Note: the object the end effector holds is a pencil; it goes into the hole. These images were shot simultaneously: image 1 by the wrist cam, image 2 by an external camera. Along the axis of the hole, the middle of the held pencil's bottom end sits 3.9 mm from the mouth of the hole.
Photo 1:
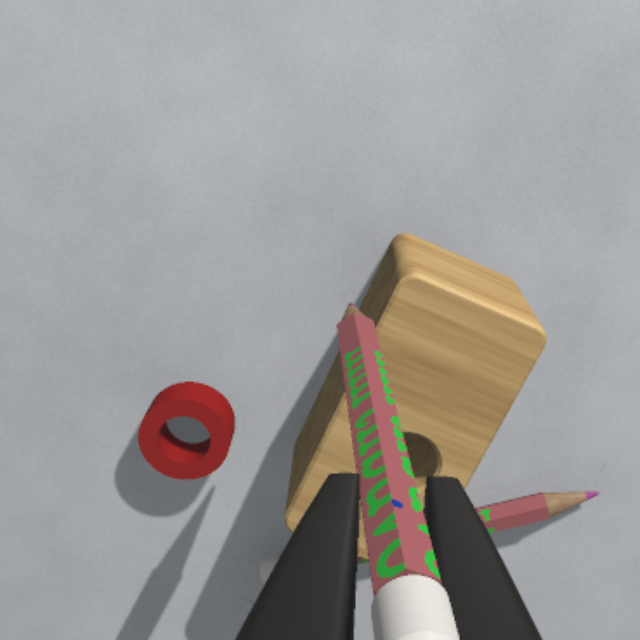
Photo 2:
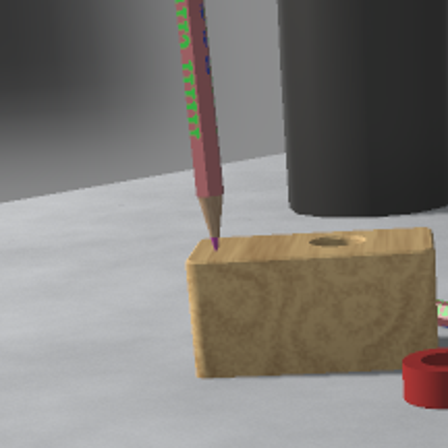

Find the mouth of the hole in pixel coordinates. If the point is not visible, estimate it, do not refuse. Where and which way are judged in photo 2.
[337, 240]
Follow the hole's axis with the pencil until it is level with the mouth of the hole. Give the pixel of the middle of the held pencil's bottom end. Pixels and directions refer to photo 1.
[350, 297]
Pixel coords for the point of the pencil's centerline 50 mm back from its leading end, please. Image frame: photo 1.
[375, 432]
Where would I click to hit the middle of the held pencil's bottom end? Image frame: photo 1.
[350, 304]
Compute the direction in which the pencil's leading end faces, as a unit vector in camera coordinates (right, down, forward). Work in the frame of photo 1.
[-0.10, -0.30, 0.95]
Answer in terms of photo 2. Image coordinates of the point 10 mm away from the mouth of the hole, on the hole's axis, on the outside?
[335, 204]
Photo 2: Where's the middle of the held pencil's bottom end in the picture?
[216, 251]
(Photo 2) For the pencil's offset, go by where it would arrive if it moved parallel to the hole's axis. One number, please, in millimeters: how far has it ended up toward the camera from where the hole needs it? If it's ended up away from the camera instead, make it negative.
+23.5 mm
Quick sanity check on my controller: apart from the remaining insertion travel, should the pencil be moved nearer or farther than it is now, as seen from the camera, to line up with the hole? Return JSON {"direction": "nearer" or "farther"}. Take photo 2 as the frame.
{"direction": "farther"}
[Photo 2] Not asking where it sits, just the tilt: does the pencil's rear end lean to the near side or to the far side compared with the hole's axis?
far side
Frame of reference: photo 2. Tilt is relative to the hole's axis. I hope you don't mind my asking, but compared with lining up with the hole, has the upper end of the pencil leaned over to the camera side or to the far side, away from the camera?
Far side
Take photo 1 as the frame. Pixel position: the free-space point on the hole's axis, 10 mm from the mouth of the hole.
[409, 490]
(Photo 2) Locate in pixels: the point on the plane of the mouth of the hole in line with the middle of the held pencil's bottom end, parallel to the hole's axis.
[217, 266]
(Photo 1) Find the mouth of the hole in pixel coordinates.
[406, 464]
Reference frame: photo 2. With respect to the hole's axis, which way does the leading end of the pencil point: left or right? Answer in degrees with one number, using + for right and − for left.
1
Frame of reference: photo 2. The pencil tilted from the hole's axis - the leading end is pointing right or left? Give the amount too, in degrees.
right, 1 degree
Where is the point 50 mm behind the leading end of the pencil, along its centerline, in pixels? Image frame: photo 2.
[194, 47]
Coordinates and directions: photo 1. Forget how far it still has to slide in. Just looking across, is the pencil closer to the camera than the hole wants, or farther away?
closer
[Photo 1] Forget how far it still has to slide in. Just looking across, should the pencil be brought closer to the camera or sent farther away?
farther away
